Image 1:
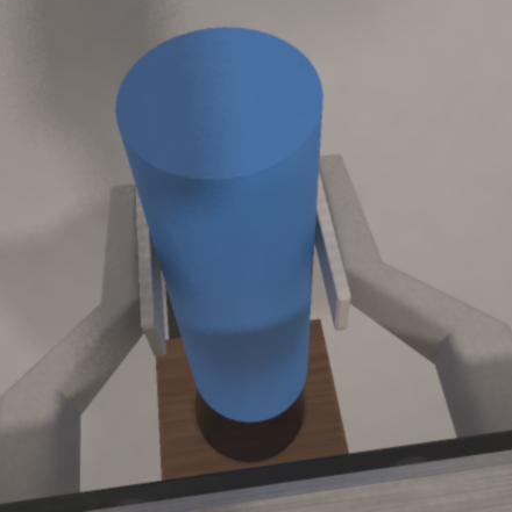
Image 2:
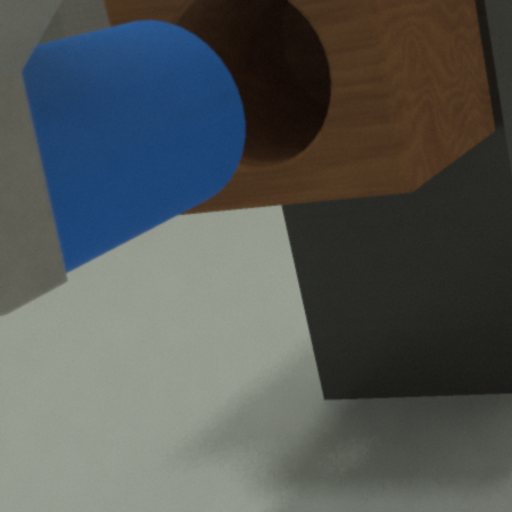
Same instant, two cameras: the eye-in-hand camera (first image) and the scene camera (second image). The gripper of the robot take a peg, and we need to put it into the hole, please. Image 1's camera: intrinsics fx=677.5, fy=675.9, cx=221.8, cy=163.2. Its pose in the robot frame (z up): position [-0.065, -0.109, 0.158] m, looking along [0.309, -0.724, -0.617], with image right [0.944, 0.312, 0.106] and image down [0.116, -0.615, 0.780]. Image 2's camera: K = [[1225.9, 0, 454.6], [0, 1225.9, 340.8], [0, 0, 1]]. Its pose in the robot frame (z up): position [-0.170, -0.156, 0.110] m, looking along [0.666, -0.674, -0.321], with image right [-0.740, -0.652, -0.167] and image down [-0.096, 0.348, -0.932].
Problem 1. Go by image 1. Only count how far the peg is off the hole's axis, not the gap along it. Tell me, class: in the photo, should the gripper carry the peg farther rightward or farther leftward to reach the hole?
It should carry it farther leftward.
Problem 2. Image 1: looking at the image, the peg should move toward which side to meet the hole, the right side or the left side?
the left side
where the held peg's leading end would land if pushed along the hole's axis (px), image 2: (238, 86)
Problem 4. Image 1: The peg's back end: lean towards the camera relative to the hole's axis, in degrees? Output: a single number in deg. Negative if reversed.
0.0
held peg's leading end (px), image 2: (160, 116)
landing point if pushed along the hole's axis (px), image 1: (254, 398)
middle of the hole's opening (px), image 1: (249, 403)
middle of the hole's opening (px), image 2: (245, 78)
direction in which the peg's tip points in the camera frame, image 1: [0.08, 0.61, 0.79]
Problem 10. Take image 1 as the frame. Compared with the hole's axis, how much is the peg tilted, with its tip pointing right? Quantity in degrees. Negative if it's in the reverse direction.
-0.5
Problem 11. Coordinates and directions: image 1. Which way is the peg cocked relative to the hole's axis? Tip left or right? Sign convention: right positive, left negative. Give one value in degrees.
-0.5
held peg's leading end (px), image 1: (249, 363)
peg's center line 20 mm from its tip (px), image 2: (91, 142)
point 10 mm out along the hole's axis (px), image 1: (247, 391)
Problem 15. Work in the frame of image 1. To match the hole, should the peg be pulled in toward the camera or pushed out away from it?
Pulled in
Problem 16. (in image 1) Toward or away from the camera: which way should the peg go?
Toward the camera
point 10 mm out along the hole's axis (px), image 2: (219, 88)
